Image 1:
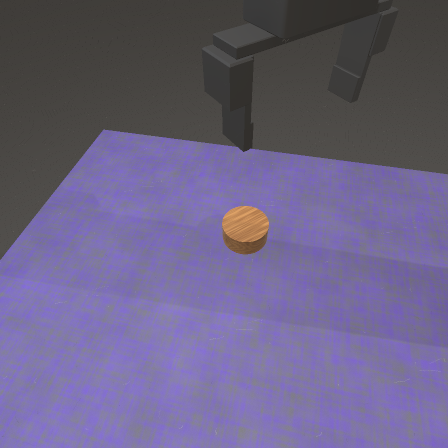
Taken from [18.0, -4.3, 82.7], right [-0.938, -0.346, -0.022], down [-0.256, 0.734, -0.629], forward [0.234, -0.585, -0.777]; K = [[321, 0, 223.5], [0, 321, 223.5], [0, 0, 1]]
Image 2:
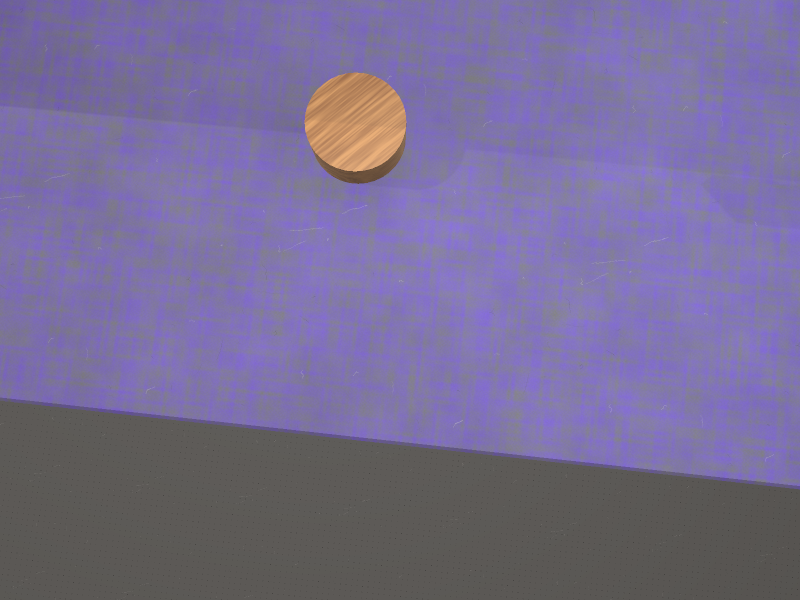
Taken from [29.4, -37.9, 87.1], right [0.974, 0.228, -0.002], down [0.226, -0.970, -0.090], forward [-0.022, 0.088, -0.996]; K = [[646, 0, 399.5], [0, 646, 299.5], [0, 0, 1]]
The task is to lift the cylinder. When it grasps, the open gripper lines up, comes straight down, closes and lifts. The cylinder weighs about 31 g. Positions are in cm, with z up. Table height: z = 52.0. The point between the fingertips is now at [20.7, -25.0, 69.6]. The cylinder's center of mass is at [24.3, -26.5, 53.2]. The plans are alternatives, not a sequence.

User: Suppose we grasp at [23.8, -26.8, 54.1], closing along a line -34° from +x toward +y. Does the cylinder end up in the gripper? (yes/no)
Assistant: yes

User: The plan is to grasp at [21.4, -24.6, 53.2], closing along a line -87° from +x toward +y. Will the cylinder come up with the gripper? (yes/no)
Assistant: no

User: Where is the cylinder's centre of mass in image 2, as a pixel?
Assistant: [357, 129]

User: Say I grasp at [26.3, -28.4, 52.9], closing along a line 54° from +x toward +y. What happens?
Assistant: It slips out as the fingers close.

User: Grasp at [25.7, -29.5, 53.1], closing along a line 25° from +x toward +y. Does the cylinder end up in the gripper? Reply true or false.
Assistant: false

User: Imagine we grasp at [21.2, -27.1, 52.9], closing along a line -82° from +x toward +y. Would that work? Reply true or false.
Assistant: false
